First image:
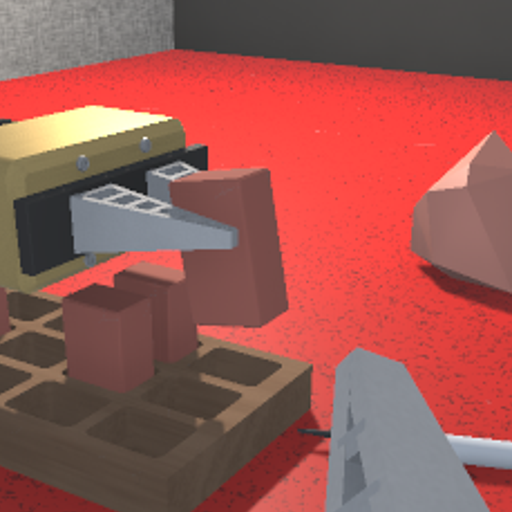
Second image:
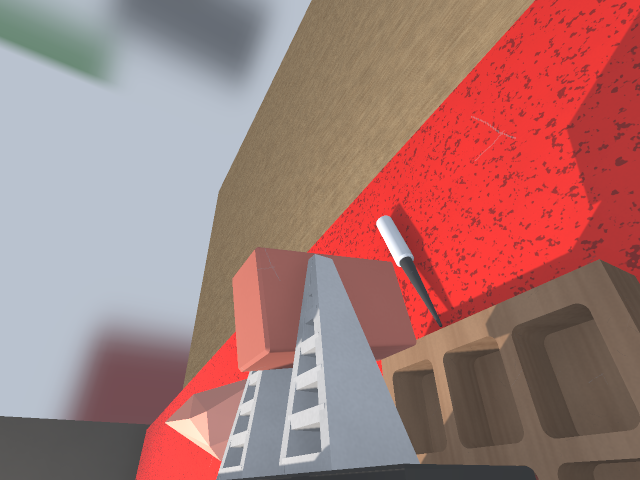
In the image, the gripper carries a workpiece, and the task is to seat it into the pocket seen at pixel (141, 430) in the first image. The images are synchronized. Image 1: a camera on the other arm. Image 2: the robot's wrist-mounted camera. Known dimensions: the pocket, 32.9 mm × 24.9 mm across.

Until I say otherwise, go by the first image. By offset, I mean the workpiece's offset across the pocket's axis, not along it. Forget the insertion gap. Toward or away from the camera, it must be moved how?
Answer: Toward the camera
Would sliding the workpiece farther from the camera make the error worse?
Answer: Yes
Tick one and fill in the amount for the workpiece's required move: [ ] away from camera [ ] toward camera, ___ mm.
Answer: Toward camera, 12.4 mm
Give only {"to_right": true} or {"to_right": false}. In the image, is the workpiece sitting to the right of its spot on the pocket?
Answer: {"to_right": true}
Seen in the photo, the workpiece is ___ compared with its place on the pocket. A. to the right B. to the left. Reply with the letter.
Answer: A
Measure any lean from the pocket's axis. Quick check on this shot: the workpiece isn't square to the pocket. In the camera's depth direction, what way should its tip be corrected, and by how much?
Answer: Away from the camera, 7°
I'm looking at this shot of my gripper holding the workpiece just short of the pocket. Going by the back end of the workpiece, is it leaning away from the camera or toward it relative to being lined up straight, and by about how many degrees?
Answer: Away from the camera, 7°
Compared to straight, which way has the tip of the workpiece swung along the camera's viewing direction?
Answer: Toward the camera
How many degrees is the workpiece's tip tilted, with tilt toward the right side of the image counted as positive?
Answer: 9°
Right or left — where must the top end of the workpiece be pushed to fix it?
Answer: It must be pushed to the right.
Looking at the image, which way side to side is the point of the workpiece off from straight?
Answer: Right
